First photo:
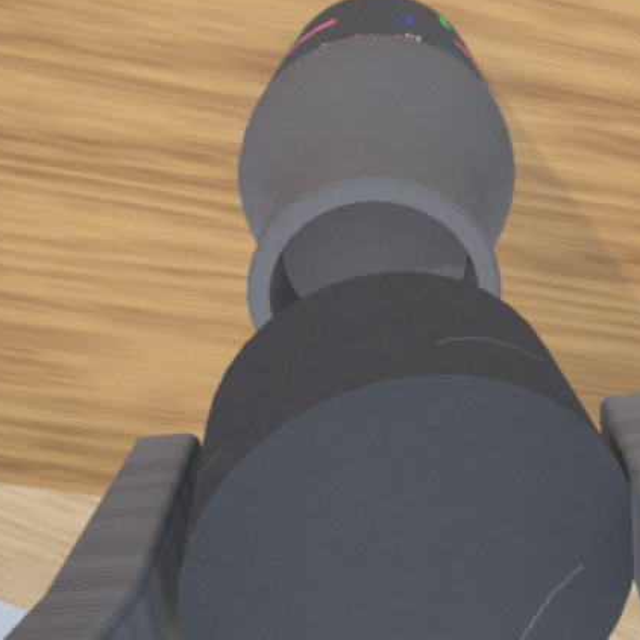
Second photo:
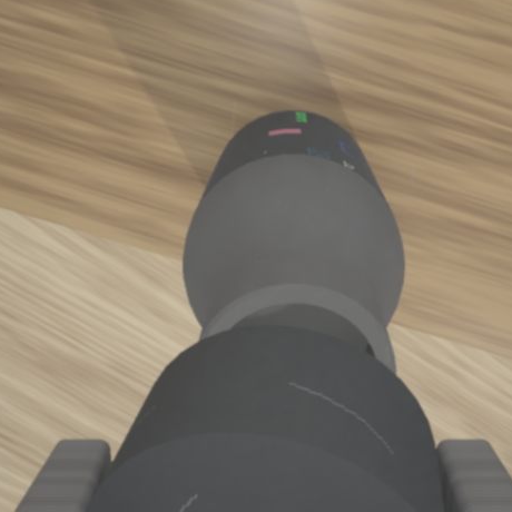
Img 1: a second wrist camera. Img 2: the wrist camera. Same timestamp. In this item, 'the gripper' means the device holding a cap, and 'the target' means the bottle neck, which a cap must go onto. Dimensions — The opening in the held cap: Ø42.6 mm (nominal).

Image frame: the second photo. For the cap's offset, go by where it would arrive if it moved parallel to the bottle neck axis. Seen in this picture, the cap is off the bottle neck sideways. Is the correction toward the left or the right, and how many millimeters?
Toward the right, 1.8 mm

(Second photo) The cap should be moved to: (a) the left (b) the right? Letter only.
b

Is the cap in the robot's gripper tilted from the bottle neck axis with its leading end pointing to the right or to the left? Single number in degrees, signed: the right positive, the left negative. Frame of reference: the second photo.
7

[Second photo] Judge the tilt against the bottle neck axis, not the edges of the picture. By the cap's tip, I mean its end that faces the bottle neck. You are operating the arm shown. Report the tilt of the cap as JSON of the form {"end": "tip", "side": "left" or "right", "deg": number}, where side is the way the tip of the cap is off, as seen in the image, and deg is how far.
{"end": "tip", "side": "right", "deg": 7}

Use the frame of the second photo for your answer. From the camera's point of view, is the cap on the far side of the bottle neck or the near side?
The near side

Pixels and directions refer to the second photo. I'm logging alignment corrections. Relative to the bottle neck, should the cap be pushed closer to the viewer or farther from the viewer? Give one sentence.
It should be pushed farther from the viewer.

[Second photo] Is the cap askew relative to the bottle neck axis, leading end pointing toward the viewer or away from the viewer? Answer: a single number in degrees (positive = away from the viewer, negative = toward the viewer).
-2

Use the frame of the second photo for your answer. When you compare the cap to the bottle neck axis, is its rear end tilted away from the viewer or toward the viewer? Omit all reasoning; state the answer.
Away
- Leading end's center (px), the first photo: [390, 437]
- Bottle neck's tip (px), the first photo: [374, 297]
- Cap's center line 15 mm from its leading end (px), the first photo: [408, 528]
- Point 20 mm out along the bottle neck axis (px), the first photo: [372, 377]
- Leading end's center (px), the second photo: [284, 450]
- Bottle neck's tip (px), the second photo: [294, 378]
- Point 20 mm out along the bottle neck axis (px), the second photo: [295, 449]
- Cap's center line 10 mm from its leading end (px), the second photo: [275, 503]
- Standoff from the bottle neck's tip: 26.0 mm
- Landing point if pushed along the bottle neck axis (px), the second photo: [285, 357]
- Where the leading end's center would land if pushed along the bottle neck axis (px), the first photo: [388, 322]

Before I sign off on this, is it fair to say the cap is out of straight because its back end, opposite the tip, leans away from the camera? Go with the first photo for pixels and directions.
No
